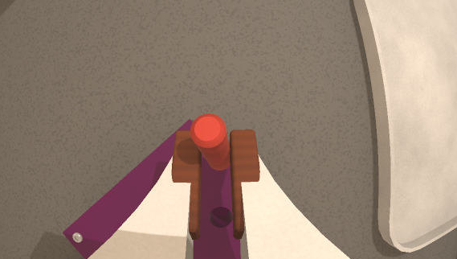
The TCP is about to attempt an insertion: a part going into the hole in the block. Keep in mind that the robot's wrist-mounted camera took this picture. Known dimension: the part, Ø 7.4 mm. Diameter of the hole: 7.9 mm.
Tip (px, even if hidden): (220, 159)
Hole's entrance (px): (220, 217)
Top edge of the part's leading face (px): (220, 151)
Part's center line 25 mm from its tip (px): (210, 135)
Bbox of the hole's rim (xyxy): [209, 206, 232, 227]
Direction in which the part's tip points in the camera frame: [0.09, 0.47, 0.88]
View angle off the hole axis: 21°
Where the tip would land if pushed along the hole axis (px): (219, 157)
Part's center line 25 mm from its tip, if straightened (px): (222, 174)

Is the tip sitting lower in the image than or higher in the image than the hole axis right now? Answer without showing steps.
Higher

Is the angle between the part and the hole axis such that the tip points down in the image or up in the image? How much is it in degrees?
Down, 19°

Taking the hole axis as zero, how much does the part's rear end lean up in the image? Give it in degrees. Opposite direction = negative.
19

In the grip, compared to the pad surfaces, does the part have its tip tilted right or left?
Right

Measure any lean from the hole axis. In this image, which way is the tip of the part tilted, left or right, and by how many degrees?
Right, 6 degrees

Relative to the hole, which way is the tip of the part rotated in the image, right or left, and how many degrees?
Right, 6 degrees

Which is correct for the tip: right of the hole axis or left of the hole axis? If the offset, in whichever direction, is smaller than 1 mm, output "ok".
ok
